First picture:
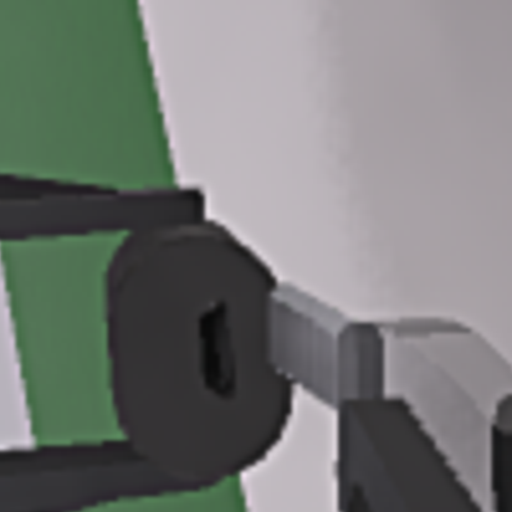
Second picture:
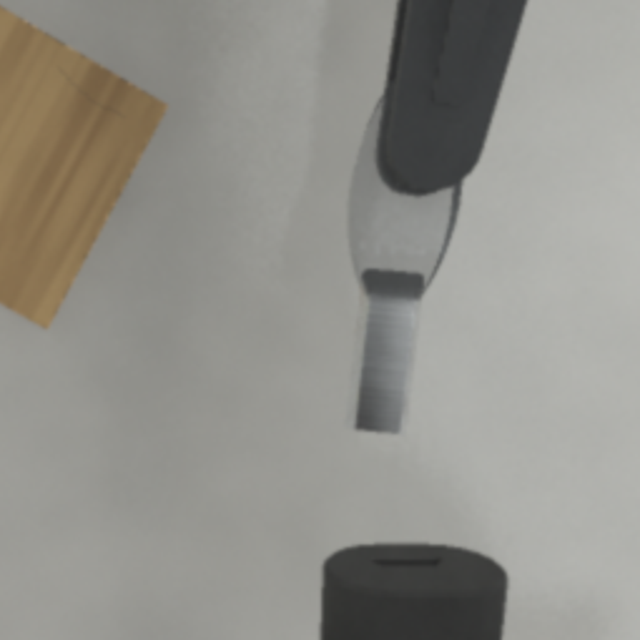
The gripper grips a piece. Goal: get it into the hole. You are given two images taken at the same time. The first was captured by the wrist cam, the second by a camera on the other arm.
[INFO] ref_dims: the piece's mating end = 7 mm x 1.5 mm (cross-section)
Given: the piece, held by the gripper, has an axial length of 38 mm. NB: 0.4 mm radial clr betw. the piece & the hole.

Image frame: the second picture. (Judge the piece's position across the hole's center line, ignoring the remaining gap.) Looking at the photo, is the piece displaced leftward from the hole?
Yes

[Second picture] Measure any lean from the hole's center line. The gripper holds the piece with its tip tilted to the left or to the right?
The tip is tilted to the left.

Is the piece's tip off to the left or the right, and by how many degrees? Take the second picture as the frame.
The left, 3°

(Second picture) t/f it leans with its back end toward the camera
false

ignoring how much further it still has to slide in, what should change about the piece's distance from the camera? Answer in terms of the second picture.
make it closer

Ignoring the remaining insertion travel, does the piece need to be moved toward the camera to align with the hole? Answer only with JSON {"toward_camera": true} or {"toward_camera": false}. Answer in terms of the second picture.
{"toward_camera": true}

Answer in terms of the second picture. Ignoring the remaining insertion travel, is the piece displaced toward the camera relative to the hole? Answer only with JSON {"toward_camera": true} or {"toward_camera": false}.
{"toward_camera": false}
